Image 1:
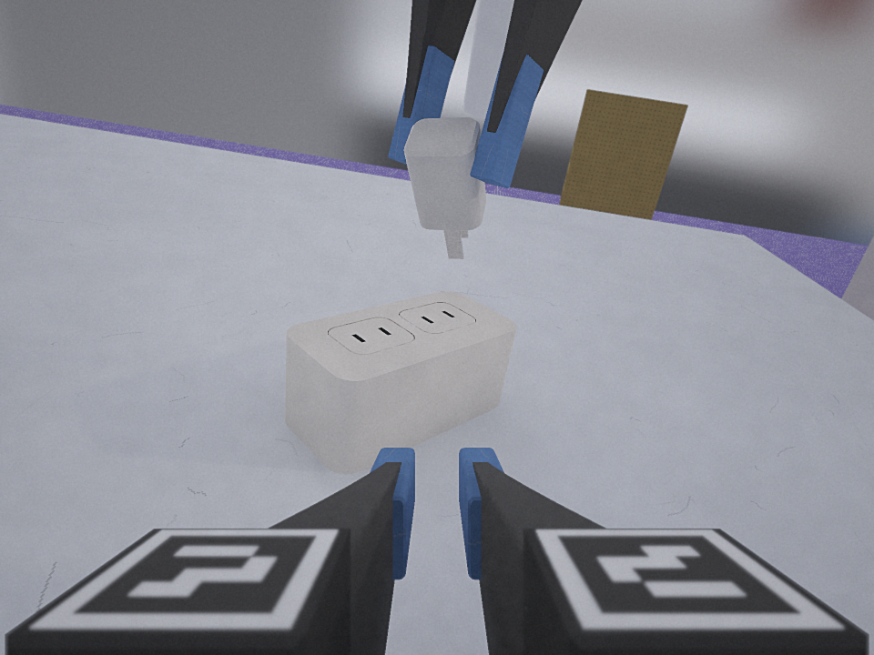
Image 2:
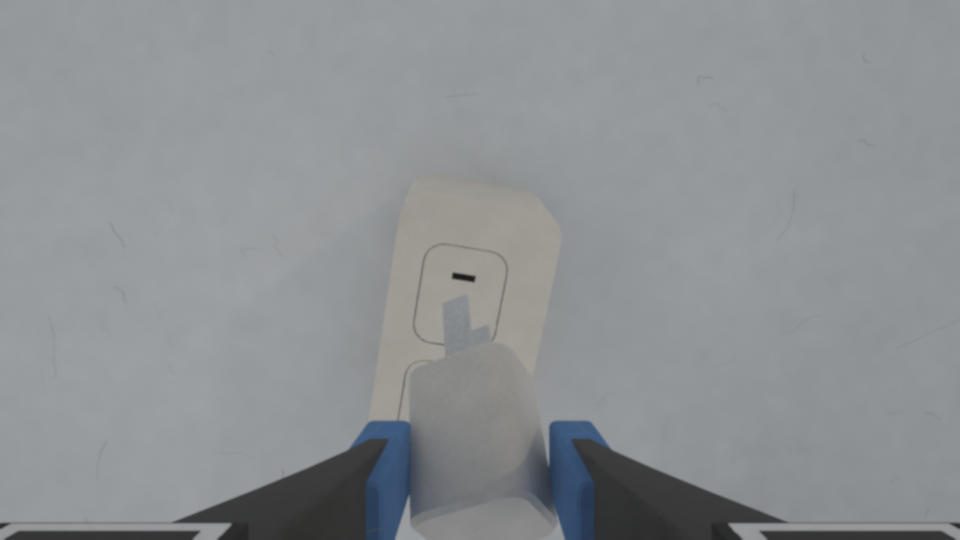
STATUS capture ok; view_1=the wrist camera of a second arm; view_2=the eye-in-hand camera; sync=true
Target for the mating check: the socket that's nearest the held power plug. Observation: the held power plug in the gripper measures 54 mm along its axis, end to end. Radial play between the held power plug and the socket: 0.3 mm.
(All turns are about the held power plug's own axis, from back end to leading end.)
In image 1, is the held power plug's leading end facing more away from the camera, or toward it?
away
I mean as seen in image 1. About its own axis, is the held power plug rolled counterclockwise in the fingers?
yes
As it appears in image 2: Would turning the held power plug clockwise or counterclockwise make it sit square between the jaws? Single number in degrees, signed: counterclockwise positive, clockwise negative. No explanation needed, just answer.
-25
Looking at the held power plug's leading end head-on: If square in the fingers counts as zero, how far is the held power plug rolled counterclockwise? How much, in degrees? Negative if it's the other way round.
-25
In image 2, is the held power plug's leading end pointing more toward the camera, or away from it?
away
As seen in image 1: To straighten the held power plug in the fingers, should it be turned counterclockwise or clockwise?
clockwise
